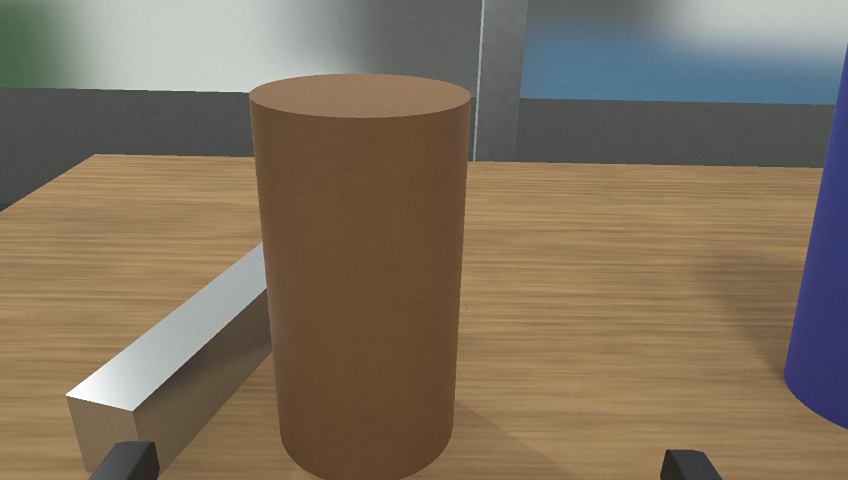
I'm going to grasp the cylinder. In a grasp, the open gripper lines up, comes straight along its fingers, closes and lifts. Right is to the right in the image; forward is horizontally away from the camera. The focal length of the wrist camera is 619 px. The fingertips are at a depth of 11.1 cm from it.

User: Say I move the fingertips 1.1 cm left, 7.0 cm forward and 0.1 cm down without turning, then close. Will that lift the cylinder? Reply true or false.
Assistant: true
